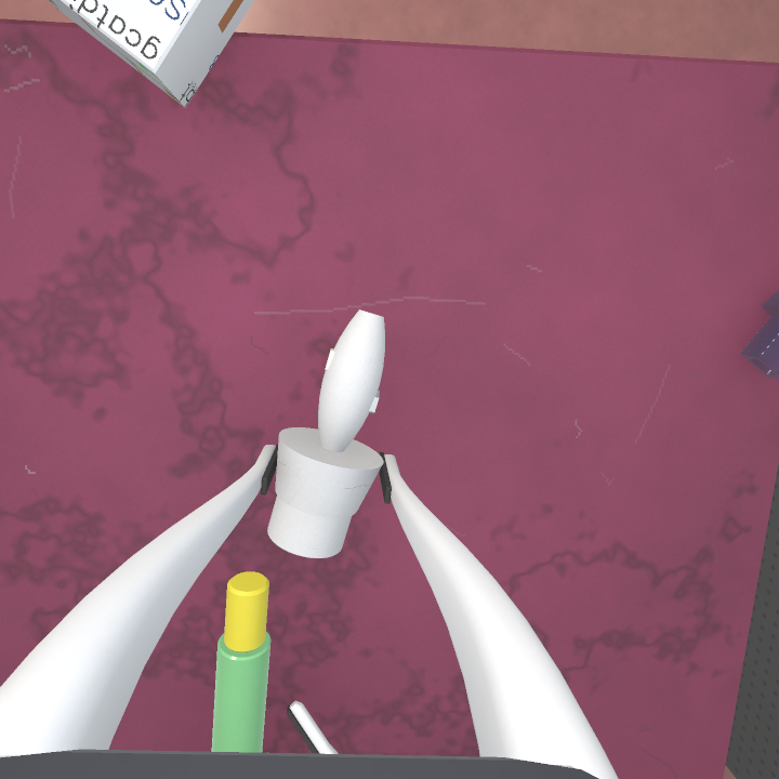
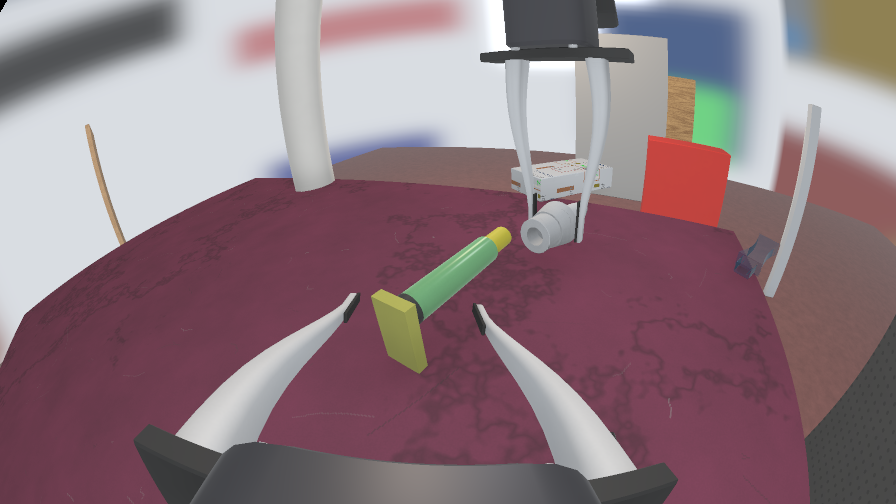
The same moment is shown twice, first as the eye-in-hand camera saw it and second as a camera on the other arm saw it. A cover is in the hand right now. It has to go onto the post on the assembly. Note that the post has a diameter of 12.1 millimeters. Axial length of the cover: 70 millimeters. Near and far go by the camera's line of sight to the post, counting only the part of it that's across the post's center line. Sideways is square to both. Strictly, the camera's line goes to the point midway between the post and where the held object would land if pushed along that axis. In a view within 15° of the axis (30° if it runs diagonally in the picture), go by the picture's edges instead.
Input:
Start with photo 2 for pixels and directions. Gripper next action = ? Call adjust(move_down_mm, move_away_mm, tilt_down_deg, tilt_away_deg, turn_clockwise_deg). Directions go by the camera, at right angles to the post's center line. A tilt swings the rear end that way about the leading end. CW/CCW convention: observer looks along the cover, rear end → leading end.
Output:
adjust(-13.4, 8.0, -8, 7, 0)
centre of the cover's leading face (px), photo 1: (305, 537)
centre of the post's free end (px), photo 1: (248, 581)
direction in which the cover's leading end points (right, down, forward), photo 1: [-0.29, 0.94, 0.15]
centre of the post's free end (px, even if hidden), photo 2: (503, 235)
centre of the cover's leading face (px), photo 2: (534, 236)
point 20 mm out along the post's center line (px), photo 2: (517, 223)
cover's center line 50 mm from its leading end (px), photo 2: (571, 214)
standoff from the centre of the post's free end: 13.5 mm
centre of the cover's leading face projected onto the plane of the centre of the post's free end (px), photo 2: (525, 245)
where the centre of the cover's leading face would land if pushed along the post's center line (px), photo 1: (301, 578)
